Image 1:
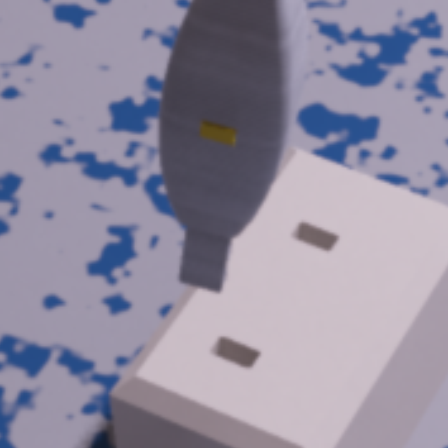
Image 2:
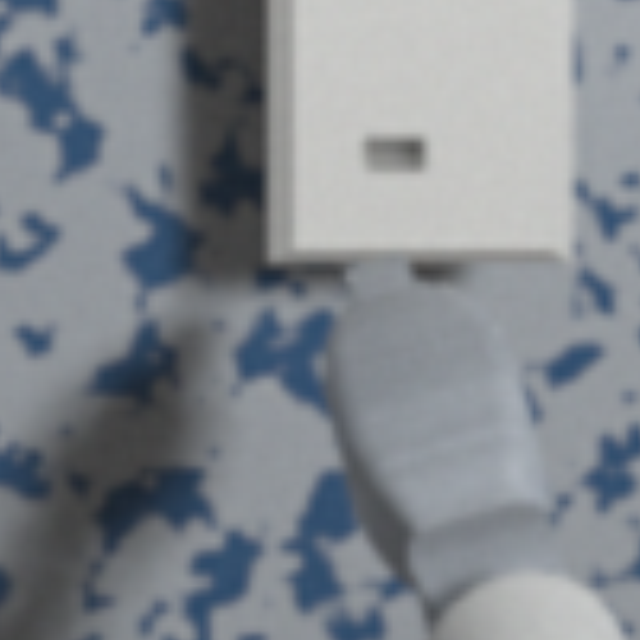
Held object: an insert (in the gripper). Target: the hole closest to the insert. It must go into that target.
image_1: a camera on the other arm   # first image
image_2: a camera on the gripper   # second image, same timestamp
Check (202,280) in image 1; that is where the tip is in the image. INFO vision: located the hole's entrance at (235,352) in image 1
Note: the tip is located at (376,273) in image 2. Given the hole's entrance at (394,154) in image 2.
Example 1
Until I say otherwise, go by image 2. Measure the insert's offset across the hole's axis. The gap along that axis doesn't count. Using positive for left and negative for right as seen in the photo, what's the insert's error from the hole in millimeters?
+1 mm
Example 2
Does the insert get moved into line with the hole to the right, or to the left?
right
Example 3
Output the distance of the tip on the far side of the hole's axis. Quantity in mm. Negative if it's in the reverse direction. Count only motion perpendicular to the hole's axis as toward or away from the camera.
+3
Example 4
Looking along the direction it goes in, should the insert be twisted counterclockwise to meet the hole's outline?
No.
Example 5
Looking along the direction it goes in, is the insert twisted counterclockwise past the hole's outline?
Yes.
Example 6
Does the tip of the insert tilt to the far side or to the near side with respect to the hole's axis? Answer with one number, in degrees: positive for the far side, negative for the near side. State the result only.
+4
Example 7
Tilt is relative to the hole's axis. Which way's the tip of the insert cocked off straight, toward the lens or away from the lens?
Away
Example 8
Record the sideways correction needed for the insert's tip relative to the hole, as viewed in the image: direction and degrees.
Right, 7°
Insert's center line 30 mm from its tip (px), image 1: (243,28)
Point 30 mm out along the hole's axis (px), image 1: (224,125)
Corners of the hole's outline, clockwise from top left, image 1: (220,334), (262,352), (250,370), (208,352)
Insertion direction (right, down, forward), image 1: [-0.02, 0.60, 0.80]
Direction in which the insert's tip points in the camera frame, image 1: [-0.17, 0.60, 0.79]
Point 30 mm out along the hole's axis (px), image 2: (400,354)
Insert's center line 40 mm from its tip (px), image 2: (489,585)
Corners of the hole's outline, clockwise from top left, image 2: (362,137), (426,137), (426,171), (362,171)
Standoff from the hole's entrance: 13 mm
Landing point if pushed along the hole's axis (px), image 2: (375,195)
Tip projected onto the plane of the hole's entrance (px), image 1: (207,369)
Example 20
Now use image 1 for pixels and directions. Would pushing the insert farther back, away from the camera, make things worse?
No
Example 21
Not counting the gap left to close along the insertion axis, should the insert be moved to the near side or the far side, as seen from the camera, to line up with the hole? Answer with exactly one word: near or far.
far
